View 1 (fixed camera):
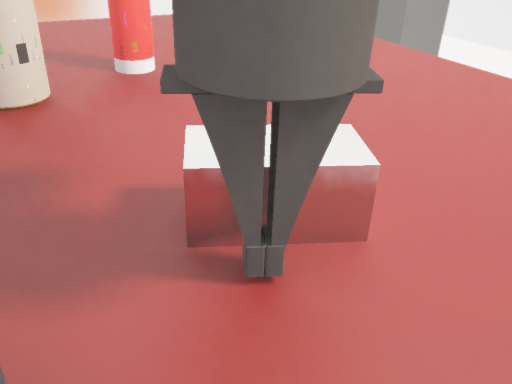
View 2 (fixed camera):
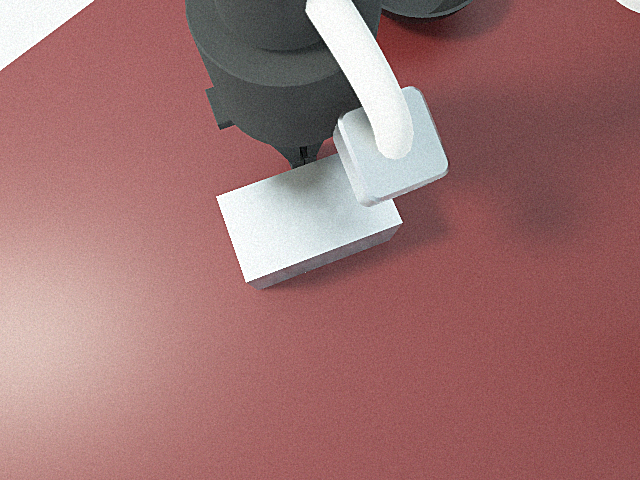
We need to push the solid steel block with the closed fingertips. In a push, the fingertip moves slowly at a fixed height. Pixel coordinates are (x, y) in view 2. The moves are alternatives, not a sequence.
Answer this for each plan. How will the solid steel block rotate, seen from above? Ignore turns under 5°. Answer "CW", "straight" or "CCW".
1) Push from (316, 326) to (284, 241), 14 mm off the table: CW
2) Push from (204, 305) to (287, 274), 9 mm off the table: CCW
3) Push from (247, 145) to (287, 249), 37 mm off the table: CCW
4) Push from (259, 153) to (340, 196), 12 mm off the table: CW
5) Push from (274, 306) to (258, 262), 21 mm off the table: CW
